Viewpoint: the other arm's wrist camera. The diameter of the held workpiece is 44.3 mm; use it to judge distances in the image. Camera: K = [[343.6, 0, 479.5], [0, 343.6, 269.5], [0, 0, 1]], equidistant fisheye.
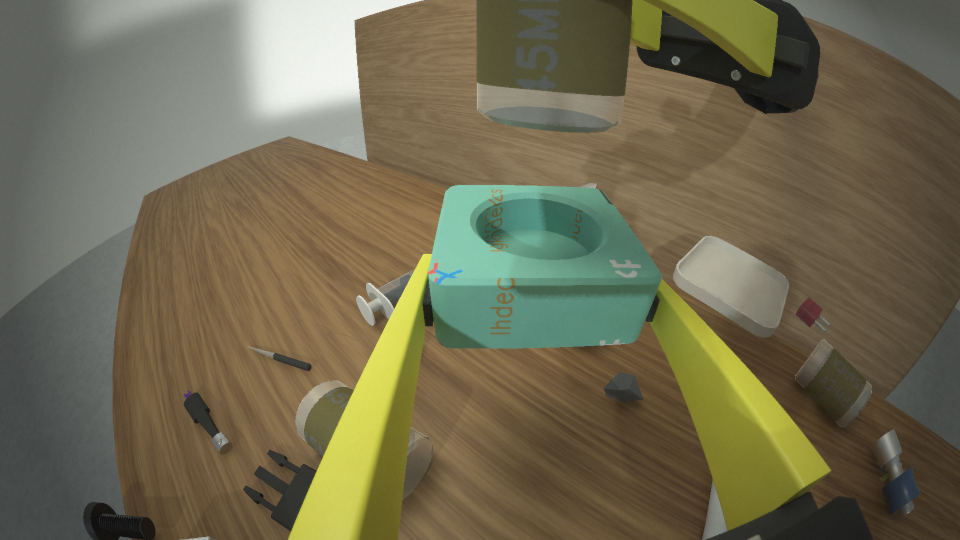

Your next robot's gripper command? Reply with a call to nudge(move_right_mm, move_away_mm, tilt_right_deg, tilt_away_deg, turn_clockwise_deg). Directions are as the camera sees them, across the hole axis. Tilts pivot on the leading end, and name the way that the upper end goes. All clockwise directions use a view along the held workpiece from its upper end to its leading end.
nudge(0.0, 0.0, 0, 0, 0)
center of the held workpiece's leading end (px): (549, 117)
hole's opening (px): (540, 220)
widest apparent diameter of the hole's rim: 129 px
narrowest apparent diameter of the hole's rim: 60 px
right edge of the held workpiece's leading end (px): (612, 124)
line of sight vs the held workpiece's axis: 80°
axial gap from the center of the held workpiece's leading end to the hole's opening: 36.5 mm
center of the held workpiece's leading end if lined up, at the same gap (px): (549, 117)
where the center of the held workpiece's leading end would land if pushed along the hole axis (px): (540, 220)
